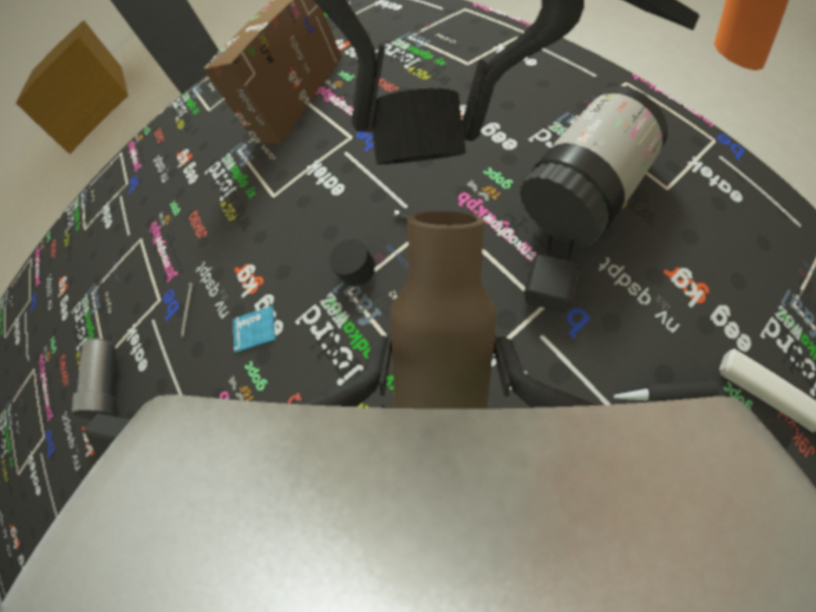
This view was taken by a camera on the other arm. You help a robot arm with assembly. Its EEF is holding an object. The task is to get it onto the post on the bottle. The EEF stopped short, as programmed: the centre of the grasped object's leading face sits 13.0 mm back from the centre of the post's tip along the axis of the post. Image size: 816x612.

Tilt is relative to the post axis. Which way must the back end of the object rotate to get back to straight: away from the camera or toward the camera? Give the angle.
Toward the camera, 8°
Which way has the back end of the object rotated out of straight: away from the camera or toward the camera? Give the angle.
Away from the camera, 8°
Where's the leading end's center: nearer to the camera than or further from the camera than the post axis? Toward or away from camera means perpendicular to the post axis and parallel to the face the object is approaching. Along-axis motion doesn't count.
further
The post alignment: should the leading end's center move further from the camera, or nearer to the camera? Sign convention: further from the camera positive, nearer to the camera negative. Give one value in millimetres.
-17.6
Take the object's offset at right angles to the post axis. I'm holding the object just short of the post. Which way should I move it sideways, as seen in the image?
Right.
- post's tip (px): (446, 218)
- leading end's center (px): (421, 158)
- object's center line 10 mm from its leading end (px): (416, 123)
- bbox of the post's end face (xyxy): [407, 210, 484, 227]
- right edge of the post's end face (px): (484, 219)
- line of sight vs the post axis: 78°
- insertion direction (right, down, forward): [-0.01, 0.90, 0.44]
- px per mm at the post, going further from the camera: 0.9
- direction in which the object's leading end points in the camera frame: [0.12, 0.94, 0.31]
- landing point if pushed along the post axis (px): (420, 204)
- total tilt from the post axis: 11°
